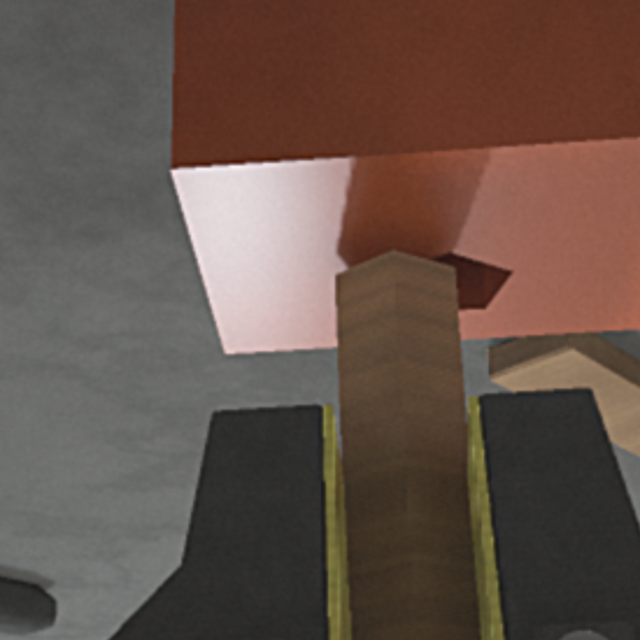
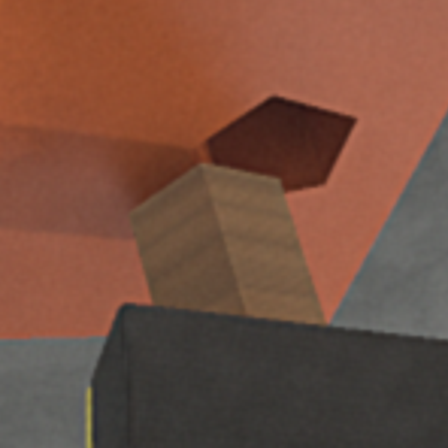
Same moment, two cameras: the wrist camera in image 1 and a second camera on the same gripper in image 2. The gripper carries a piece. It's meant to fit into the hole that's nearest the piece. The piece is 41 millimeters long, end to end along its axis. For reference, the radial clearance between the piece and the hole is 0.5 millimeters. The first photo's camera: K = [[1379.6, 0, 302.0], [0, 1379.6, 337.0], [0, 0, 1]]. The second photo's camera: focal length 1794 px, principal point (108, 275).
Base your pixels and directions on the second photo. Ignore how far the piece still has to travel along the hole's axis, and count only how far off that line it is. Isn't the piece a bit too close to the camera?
No
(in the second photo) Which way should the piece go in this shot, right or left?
It should go right.
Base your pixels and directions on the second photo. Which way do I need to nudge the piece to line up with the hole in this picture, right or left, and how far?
Right, 5.9 mm
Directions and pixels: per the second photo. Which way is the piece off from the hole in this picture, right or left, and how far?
Left, 5.9 mm
